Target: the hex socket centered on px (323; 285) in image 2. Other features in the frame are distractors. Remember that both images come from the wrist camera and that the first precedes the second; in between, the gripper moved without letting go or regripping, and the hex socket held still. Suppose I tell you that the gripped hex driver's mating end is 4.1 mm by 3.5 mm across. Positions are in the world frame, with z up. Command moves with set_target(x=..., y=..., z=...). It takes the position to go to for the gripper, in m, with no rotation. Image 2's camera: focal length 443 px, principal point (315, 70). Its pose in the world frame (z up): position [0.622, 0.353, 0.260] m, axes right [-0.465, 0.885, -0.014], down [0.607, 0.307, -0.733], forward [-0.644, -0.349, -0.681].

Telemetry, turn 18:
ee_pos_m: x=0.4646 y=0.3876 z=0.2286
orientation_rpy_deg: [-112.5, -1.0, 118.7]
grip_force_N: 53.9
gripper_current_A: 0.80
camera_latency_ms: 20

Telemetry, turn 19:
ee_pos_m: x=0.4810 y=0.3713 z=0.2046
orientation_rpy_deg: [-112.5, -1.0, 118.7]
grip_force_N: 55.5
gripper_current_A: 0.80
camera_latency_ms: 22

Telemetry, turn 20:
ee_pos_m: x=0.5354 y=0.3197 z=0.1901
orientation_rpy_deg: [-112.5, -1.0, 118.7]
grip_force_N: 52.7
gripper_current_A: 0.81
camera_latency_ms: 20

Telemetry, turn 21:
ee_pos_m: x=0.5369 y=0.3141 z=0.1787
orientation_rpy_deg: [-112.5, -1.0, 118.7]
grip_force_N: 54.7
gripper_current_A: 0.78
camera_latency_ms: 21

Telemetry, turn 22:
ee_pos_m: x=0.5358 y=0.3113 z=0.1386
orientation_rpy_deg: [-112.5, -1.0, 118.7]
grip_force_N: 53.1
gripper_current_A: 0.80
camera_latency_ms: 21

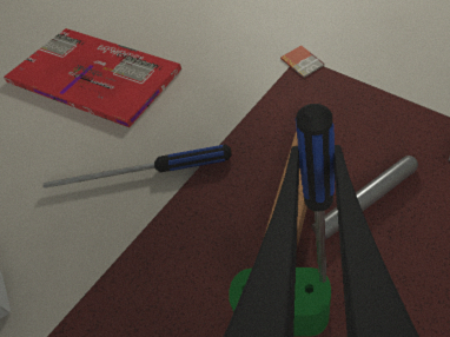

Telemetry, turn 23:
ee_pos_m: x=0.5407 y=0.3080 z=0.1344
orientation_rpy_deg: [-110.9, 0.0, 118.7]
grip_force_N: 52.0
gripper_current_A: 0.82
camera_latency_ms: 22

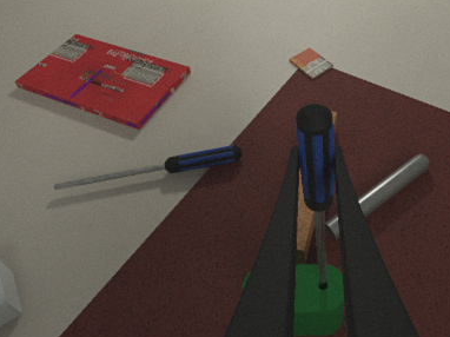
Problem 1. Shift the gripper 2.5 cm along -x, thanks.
set_target(x=0.5157, y=0.3080, z=0.1344)
